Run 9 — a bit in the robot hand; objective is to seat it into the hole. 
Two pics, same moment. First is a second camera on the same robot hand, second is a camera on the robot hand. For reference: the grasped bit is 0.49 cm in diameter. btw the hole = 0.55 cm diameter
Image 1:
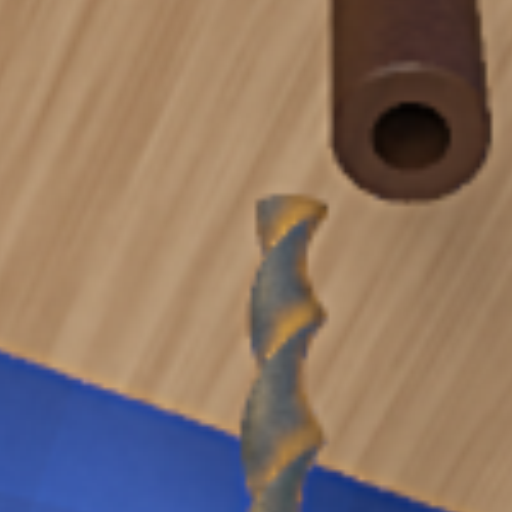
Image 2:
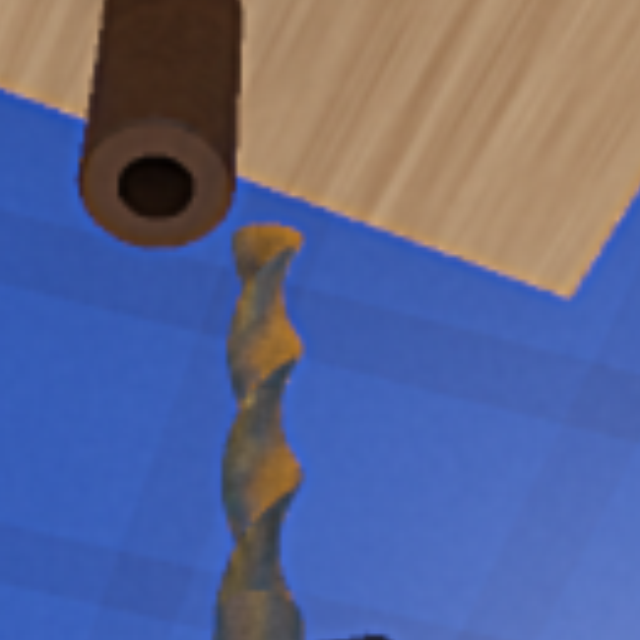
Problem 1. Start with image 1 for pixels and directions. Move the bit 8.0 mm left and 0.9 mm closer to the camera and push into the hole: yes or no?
No. That move goes the wrong way. Move the bit 8.0 mm right and 0.9 mm closer to the camera. Then guide it straight in.
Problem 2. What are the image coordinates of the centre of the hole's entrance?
x=410, y=137
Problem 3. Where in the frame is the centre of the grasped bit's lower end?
x=291, y=208
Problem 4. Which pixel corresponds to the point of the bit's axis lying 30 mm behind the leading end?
x=280, y=496
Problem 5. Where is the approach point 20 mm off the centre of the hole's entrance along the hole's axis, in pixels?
x=418, y=300
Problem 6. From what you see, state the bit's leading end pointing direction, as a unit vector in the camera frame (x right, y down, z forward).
[0.00, -0.50, 0.86]
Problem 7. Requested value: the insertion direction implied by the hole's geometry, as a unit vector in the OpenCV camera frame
[0.00, -0.50, 0.86]
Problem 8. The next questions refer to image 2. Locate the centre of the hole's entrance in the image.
x=156, y=187
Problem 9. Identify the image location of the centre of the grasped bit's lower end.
x=268, y=237
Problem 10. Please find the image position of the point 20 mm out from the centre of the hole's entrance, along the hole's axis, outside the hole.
x=139, y=360
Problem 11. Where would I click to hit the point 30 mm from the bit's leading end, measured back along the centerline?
x=260, y=537
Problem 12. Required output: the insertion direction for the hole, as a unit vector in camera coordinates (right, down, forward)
[-0.01, -0.57, 0.82]
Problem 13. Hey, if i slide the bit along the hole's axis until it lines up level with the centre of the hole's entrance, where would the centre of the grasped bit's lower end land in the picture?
x=269, y=175
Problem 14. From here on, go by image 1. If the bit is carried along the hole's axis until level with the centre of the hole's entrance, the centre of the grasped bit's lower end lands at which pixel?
x=294, y=149
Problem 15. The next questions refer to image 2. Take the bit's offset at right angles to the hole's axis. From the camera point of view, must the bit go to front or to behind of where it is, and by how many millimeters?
To behind, 1.6 mm
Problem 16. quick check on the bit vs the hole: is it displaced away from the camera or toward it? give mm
toward the camera, 1.6 mm
